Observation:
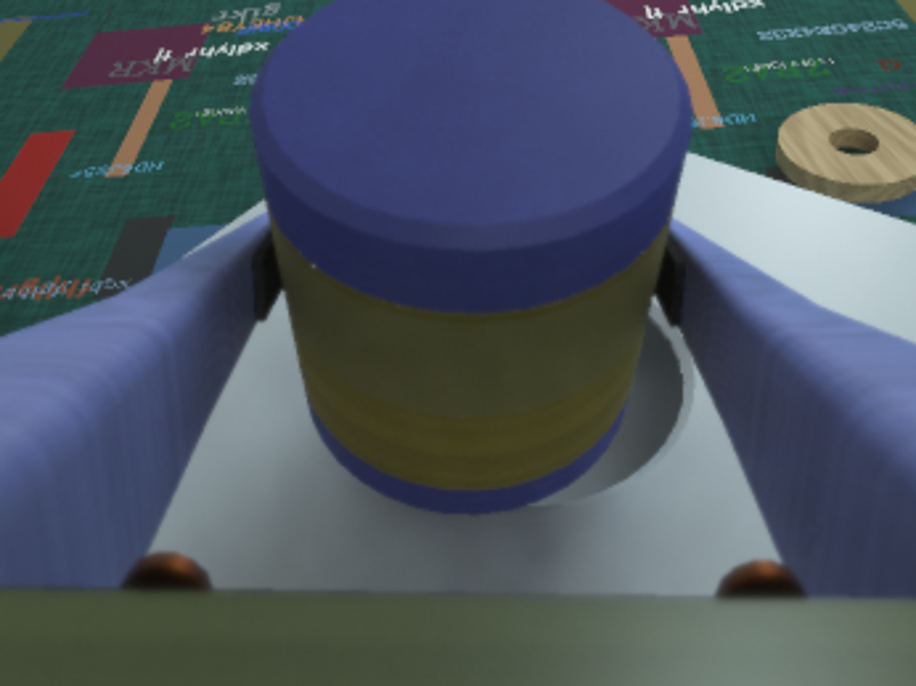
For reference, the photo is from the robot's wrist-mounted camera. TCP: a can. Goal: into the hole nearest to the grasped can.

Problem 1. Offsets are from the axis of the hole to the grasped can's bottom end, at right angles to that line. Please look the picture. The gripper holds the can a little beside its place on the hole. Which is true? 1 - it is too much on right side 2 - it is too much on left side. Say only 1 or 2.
2

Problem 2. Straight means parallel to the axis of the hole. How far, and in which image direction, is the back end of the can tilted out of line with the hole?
5.4° to the right

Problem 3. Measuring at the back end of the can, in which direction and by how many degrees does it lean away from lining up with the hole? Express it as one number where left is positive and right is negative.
-5.4°

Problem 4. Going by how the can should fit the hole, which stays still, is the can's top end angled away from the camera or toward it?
The top end is angled 6.6 degrees toward the camera.

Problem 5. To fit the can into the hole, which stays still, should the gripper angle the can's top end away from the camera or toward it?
Angle the top end 6.6 degrees away from the camera.

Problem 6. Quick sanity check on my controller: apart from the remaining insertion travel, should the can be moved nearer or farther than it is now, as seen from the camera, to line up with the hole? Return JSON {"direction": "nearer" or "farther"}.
{"direction": "farther"}

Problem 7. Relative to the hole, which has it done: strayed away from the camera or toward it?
toward
